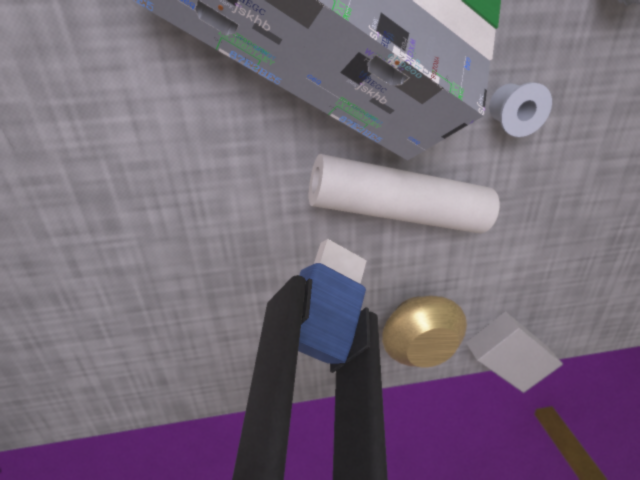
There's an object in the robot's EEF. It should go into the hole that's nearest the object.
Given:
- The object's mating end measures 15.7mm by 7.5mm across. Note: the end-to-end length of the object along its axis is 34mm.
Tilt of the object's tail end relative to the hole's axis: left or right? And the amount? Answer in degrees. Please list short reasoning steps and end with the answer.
Leading end at (341, 252)
30 mm back along its center line: (315, 338)
If it were straight, that would be at (320, 342)
The difference has a component of 5.2 px left
At about 3.32 px/mm, that's 5.2 / 3.32 = 1.6 mm
Its tail end leans asin(1.6 / 30) = 3° that way, so its leading end points right
So: 3 degrees left
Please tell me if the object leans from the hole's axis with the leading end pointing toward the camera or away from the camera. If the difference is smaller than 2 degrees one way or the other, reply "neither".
away
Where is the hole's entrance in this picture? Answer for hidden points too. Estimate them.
(386, 72)
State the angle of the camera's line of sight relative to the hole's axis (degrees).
45
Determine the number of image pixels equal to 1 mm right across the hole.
2.5
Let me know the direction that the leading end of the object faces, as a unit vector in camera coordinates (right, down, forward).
[0.28, -0.85, 0.45]
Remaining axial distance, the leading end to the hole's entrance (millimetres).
77.4 mm
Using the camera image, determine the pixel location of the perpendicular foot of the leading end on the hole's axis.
(344, 251)
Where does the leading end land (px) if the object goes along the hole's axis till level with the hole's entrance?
(383, 75)
